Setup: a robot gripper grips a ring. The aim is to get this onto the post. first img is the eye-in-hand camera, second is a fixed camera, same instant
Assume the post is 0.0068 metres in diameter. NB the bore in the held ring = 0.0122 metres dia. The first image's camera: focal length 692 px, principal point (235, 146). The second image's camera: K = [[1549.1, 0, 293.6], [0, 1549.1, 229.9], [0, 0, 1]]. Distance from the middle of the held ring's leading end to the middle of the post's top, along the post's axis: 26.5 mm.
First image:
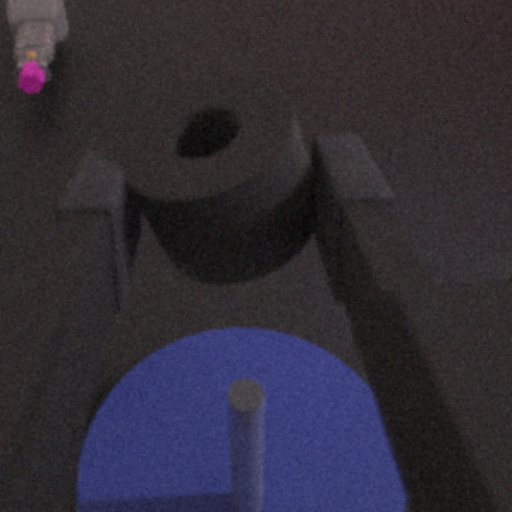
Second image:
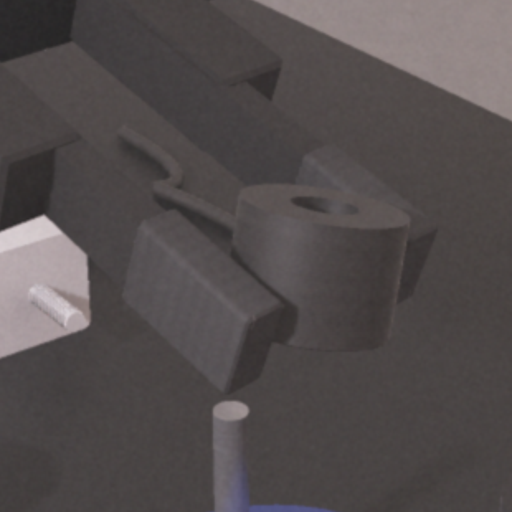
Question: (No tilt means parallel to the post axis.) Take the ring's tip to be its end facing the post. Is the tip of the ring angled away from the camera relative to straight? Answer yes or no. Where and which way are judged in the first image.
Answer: yes

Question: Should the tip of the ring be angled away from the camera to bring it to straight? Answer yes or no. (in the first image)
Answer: no

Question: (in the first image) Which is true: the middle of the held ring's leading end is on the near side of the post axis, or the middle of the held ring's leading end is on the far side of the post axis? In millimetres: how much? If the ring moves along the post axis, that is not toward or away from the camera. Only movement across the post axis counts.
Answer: 19.0 mm to the far side

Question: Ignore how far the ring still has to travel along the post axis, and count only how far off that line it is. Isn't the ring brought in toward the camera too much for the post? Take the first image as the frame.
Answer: No
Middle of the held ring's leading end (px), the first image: (239, 218)
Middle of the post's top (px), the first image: (245, 394)
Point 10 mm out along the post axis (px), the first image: (245, 362)
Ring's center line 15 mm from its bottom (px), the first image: (215, 160)
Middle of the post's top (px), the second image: (230, 410)
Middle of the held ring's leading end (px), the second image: (305, 324)
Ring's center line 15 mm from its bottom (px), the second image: (319, 241)
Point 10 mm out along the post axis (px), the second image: (230, 365)
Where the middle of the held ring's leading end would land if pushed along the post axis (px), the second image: (304, 450)
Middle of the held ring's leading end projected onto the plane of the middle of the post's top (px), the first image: (241, 311)

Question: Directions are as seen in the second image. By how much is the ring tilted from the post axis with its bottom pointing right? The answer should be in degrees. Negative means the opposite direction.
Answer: -8

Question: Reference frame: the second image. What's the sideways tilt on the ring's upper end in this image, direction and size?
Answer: Right, 8°
